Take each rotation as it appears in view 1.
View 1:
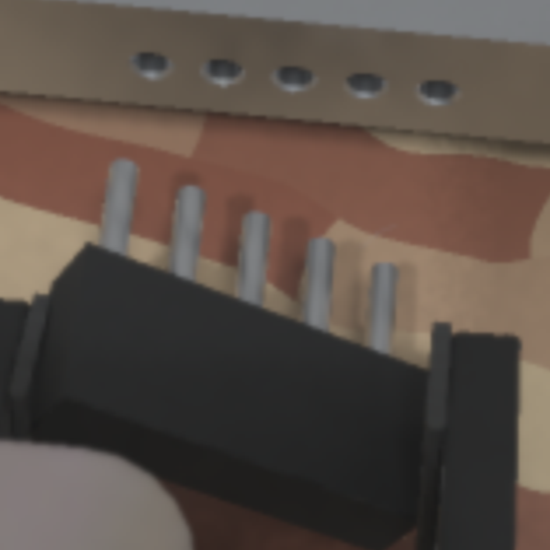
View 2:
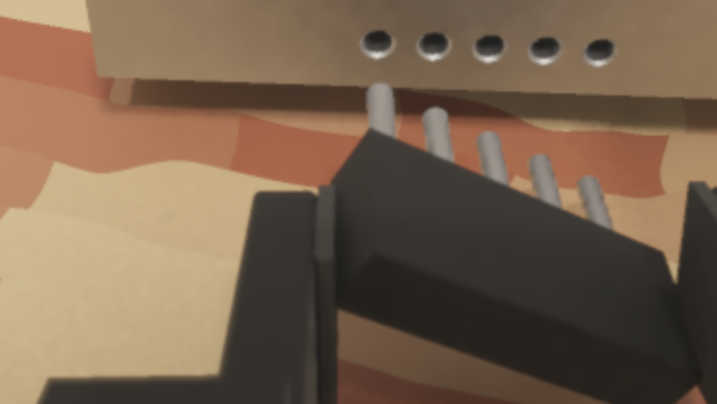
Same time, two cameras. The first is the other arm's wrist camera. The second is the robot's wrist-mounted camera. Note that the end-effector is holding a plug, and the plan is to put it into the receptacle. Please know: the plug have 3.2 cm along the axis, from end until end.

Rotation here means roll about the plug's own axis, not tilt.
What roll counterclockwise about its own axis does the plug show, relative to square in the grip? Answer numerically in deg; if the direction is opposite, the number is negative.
-29
